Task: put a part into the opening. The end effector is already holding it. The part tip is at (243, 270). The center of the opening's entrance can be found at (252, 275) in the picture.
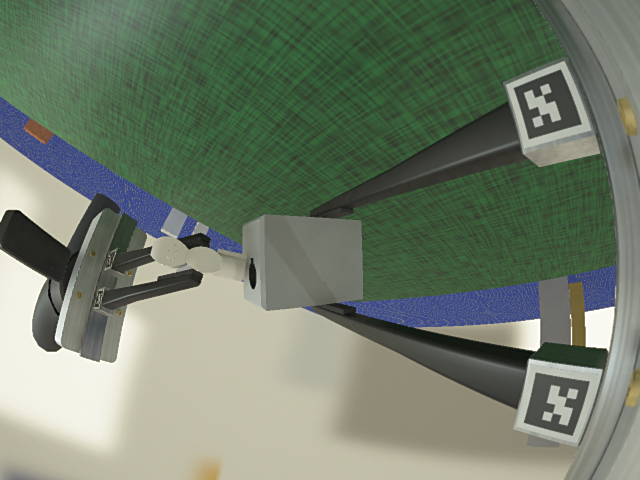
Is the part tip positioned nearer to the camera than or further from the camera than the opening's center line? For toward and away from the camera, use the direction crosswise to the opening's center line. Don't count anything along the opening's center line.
Further
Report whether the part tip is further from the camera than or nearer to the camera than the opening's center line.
Further
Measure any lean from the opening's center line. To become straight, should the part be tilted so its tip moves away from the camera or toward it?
It should be tilted so its tip moves away from the camera.
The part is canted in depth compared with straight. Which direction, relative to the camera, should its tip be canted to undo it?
Away from the camera
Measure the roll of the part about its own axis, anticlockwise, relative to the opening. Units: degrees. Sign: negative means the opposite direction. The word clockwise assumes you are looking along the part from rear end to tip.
5
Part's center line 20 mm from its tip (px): (201, 260)
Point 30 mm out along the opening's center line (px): (182, 277)
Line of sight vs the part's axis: 84°
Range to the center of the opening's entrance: 11.7 cm
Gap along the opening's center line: 2 mm
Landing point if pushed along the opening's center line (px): (247, 270)
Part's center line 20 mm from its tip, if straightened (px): (200, 271)
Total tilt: 16°
